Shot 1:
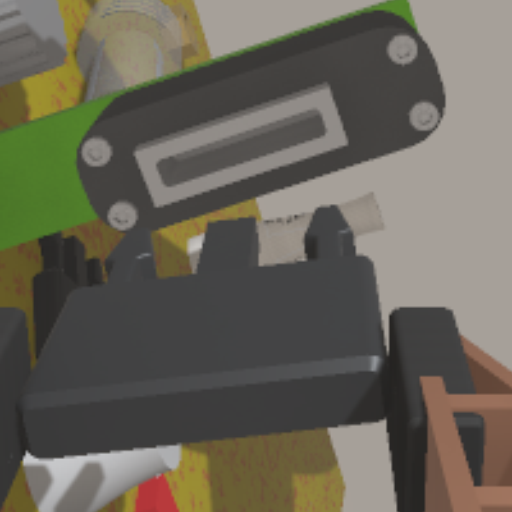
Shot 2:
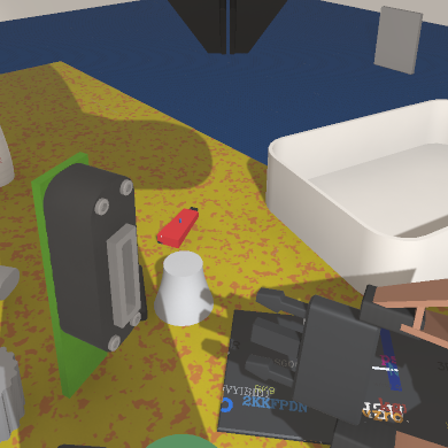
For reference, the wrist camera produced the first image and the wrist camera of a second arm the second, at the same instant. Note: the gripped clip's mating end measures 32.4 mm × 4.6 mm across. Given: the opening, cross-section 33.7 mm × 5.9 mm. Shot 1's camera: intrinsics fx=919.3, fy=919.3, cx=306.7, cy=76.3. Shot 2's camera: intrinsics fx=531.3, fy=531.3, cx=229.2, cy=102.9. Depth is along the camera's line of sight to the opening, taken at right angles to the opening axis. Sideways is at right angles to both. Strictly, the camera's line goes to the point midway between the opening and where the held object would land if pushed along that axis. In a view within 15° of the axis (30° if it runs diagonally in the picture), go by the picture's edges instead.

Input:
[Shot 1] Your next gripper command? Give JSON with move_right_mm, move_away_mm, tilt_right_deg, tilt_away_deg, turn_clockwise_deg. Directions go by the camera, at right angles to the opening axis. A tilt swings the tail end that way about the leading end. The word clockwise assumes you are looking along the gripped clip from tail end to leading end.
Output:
{"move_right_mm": -0.9, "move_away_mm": 4.8, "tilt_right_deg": 1, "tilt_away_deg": -4, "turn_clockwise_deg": -11}
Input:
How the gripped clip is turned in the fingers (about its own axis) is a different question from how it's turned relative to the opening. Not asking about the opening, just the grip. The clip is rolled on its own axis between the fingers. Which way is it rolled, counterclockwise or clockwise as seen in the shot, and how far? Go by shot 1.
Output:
Counterclockwise, 8°
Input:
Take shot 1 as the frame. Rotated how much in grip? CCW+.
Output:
+8°
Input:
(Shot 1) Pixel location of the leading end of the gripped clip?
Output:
(234, 232)
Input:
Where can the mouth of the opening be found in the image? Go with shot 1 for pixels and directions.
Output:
(241, 148)
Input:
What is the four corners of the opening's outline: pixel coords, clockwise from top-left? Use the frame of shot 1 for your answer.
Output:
(154, 161), (318, 107), (328, 134), (165, 188)
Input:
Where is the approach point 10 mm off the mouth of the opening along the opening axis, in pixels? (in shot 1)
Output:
(238, 164)
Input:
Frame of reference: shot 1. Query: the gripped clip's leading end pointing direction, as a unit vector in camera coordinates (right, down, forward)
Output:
[0.00, -0.28, 0.96]
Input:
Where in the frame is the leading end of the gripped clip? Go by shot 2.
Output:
(252, 328)
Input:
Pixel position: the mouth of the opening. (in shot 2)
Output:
(129, 278)
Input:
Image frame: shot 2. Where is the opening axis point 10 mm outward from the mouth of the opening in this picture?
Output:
(150, 286)
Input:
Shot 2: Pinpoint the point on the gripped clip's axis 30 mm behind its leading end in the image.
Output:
(341, 361)
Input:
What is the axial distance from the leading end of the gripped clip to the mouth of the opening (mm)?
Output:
53.5 mm
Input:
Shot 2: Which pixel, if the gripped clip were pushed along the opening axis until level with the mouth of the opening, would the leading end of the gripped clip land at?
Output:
(122, 277)
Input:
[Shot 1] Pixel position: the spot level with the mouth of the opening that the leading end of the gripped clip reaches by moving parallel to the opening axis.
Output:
(249, 125)
